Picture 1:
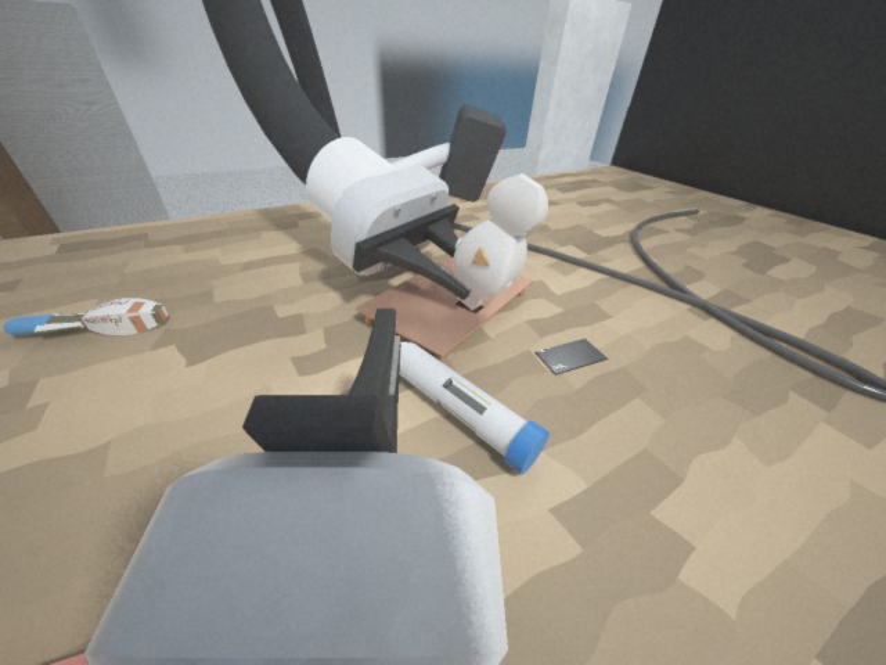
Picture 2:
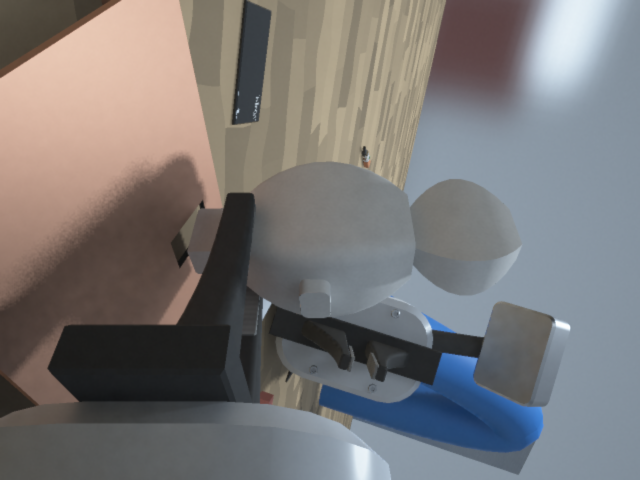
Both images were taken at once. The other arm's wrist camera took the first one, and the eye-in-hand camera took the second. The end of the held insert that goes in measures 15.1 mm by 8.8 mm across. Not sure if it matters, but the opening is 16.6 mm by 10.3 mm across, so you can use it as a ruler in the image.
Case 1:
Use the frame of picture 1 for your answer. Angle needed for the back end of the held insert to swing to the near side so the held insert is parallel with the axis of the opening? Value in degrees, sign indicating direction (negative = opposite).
-7.3
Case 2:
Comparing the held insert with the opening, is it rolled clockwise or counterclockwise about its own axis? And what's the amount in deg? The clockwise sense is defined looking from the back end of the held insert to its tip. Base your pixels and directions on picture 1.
0.2° counterclockwise
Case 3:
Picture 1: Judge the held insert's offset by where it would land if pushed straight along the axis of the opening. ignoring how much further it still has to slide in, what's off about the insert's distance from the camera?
it's too far
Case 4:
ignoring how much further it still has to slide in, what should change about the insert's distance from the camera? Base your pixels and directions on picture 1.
make it closer
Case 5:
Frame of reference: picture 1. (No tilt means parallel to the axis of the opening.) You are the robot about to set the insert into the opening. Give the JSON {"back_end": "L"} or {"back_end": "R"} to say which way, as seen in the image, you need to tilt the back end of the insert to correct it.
{"back_end": "L"}
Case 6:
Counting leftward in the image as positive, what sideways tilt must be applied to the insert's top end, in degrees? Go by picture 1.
17.1°
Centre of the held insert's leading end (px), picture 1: [467, 301]
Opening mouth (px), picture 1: [469, 305]
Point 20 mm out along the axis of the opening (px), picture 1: [472, 278]
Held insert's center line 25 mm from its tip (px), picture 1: [483, 271]
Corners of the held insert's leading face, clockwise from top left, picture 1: [455, 296], [463, 292], [479, 305], [472, 310]
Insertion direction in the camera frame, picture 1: [-0.04, 0.79, 0.62]
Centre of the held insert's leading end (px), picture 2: [196, 240]
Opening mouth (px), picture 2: [191, 233]
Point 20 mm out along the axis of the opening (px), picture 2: [260, 252]
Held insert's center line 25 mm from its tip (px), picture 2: [291, 238]
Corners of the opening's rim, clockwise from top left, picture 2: [202, 199], [209, 225], [179, 268], [170, 243]
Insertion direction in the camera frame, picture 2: [-0.95, -0.25, 0.21]
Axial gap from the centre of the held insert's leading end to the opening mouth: 3 mm
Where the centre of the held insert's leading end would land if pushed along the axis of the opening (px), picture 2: [188, 238]
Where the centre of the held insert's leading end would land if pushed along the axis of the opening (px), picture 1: [467, 304]
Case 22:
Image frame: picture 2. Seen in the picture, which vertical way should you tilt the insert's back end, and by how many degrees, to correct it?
Down, 16.4°
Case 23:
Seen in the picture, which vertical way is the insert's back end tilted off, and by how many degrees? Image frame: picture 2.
Up, 16.4°
